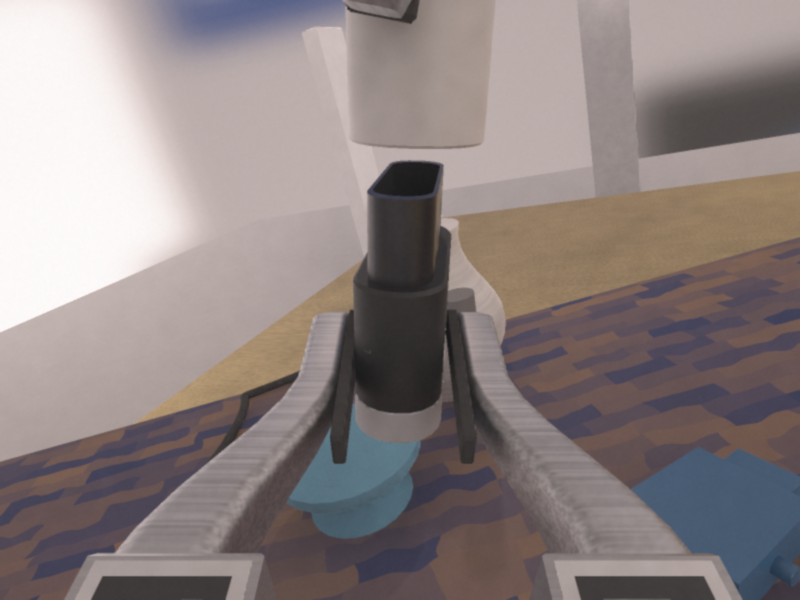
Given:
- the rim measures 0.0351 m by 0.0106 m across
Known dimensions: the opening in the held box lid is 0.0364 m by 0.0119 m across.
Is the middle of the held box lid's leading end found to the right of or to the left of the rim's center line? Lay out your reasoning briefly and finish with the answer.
Leading end at (419, 129), rim at (410, 176)
Gap along the axis ≈ 9.5 mm
Pushed straight on, it lands at (417, 202)
Its miss has a component of 7.6 px to the right
Scale that way ≈ 6.48 px/mm
Offset = 7.6 / 6.48 = 1.2 mm
Final answer: Right
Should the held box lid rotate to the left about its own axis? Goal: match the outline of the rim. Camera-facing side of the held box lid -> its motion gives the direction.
Yes
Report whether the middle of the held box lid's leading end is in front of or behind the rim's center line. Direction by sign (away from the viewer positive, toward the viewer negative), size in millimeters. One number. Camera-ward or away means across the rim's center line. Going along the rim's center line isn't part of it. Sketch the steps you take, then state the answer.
Leading end at (419, 129), rim at (410, 176)
Gap along the axis ≈ 9.5 mm
Pushed straight on, it lands at (417, 202)
Its miss has a component of 25.8 px toward the viewer
Scale that way ≈ 1.36 px/mm
Offset = 25.8 / 1.36 = 19.0 mm
Final answer: -19.0
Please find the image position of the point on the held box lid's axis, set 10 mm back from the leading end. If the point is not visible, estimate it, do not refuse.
(422, 41)
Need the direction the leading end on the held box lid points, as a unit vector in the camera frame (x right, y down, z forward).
[-0.02, 0.91, 0.41]
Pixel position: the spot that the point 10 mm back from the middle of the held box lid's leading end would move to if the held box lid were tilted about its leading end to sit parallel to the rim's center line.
(422, 41)
